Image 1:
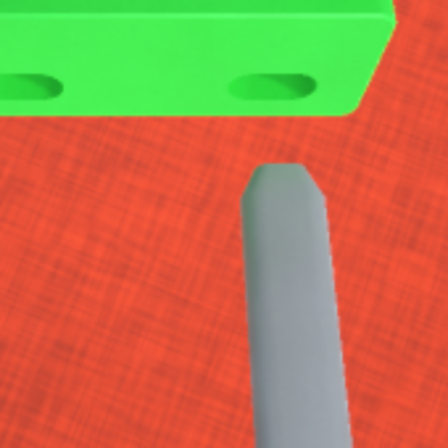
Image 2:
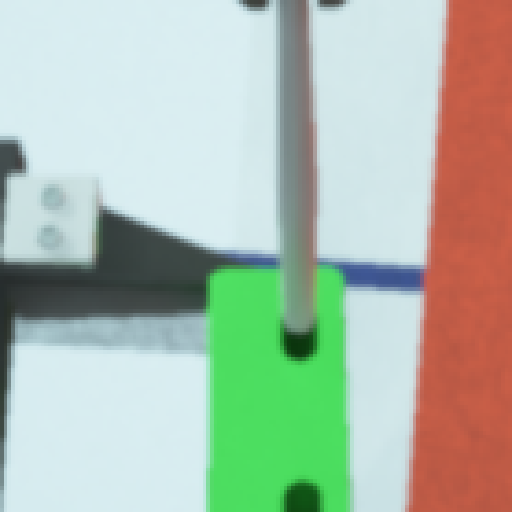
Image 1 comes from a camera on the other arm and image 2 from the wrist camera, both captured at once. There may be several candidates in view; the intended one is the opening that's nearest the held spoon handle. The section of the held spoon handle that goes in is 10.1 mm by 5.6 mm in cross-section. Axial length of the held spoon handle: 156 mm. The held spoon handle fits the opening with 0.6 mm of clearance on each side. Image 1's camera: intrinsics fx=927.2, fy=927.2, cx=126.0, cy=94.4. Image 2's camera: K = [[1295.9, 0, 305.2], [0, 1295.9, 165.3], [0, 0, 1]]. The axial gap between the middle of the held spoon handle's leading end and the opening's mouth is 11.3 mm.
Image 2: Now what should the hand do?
It's lined up and straight, so slide it straight in.
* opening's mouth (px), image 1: [272, 87]
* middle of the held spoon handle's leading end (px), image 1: [279, 169]
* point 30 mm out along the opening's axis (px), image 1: [292, 324]
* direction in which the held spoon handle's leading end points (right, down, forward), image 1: [0.00, -0.88, 0.48]
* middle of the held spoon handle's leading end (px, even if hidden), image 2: [298, 311]
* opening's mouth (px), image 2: [299, 331]
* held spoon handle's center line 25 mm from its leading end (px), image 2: [297, 259]
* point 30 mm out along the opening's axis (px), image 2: [298, 273]
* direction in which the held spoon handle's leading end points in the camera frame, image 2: [0.00, 0.42, 0.91]
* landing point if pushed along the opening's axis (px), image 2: [299, 331]
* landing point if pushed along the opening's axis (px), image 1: [272, 87]
